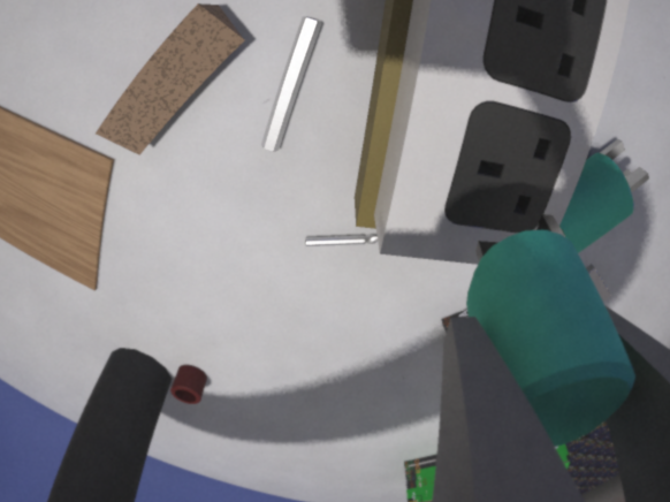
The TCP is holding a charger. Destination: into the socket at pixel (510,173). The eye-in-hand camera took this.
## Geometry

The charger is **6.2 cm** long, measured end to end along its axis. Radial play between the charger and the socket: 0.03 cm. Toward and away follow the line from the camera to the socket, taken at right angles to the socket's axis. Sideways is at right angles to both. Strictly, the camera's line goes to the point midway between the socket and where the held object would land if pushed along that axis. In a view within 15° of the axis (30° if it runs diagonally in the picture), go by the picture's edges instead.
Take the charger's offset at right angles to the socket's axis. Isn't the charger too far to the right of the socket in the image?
No
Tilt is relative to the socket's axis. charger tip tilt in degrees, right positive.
7
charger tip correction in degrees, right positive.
-7
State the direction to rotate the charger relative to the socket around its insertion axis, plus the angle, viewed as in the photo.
clockwise, 7°
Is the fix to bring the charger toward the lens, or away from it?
Toward the lens, 12 mm.
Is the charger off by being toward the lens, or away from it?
Away from the lens, 12 mm.
